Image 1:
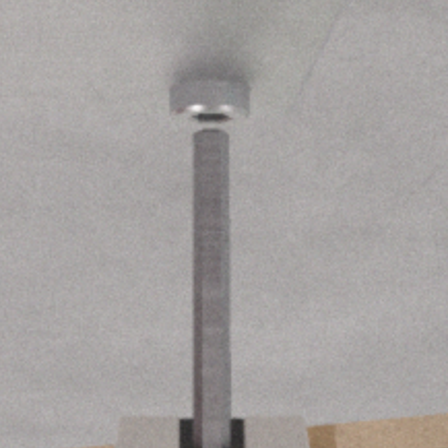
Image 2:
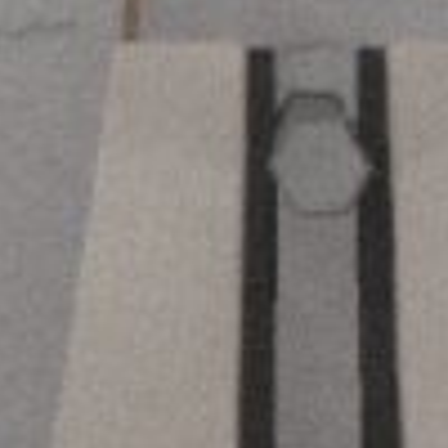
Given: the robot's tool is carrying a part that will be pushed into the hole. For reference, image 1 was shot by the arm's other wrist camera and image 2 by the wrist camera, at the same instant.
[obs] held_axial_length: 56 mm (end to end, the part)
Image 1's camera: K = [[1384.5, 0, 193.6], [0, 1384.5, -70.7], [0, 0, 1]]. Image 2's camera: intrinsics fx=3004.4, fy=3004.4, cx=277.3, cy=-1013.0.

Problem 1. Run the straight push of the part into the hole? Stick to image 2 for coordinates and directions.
No. Twist the part 3° clockwise, as seen from its rear end. Then slide it straight in.
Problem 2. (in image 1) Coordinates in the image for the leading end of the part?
(210, 132)
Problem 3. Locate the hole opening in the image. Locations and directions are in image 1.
(209, 118)
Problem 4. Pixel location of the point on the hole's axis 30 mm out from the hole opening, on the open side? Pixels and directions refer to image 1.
(210, 443)
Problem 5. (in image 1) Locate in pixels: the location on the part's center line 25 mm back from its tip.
(211, 401)
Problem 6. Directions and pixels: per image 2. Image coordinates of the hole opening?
(314, 128)
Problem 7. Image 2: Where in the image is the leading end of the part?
(312, 131)
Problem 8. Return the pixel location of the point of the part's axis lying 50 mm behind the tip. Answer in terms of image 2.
(320, 162)
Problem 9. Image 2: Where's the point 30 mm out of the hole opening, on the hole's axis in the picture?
(318, 143)
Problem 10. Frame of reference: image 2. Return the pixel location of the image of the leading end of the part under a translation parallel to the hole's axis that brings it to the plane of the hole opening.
(312, 130)
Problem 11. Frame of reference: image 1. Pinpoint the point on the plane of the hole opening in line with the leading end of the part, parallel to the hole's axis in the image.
(210, 118)
